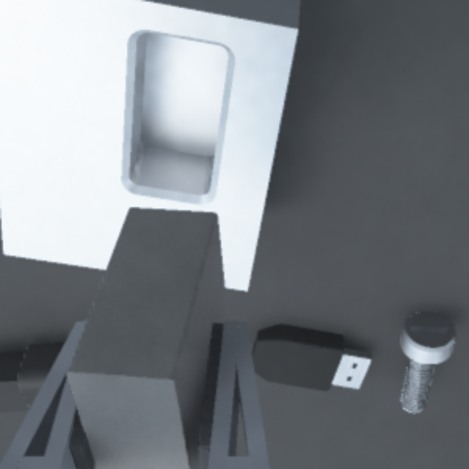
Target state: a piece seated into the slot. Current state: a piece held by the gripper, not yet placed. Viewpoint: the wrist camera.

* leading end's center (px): [183, 284]
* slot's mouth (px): [174, 124]
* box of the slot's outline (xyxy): [127, 34, 228, 201]
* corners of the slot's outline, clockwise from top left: [135, 34], [228, 51], [208, 201], [127, 188]
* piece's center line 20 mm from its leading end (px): [157, 378]
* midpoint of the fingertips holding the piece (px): [164, 338]
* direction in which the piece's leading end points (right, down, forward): [0.09, -0.70, 0.71]
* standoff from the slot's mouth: 40.8 mm
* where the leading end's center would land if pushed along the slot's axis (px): [210, 143]

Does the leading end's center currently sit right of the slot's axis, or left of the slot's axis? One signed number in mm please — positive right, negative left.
7.7

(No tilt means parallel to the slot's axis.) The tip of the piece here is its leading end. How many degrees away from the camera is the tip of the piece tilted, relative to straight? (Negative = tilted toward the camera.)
-2°

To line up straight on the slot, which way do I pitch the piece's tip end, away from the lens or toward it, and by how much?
Away from the lens, 2°

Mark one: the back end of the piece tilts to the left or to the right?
left

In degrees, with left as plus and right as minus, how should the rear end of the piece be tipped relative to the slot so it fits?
-3°

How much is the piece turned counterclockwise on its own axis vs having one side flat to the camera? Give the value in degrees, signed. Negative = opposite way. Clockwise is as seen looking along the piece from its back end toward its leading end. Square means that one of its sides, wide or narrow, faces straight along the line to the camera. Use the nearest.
17

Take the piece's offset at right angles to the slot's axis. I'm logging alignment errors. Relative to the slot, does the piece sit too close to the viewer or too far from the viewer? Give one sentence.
It sits too far from the viewer.

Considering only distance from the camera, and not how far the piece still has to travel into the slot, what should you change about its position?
Move it closer to the camera

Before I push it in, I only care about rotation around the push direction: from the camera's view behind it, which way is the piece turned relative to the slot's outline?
Counterclockwise

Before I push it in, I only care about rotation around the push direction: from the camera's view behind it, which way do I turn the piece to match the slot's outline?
Clockwise
